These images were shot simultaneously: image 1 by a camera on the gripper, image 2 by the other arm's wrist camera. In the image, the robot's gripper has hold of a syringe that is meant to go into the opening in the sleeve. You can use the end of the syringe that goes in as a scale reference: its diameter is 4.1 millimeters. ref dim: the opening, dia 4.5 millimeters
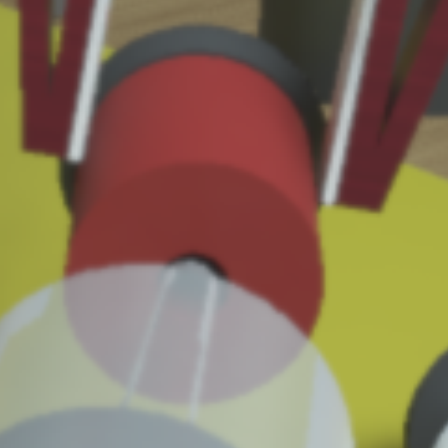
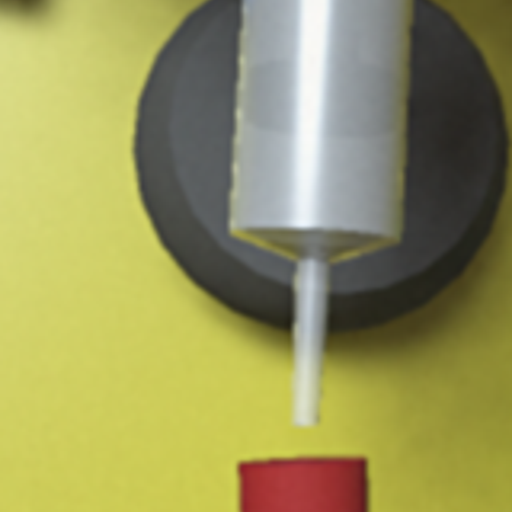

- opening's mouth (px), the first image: (192, 287)
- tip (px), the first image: (189, 287)
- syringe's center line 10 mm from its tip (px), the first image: (172, 355)
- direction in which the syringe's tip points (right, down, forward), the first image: [0.19, -0.51, 0.84]
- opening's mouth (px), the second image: (302, 460)
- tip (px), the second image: (305, 425)
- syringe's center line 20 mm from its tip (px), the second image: (314, 260)
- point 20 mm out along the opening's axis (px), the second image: (296, 296)
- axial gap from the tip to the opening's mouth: 4.3 mm
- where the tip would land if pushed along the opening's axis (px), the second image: (306, 460)
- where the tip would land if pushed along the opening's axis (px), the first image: (189, 260)
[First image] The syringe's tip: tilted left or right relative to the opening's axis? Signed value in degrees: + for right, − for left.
+5
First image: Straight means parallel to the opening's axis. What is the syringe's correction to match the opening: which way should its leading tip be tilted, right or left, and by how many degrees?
Left, 5 degrees
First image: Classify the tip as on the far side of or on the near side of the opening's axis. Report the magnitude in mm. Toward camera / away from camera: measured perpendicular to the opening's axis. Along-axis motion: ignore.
near side, 1.8 mm
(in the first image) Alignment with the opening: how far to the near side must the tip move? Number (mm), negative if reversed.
-1.8
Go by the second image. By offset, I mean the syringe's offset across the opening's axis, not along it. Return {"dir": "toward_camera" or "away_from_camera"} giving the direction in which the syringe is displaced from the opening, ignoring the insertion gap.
{"dir": "toward_camera"}
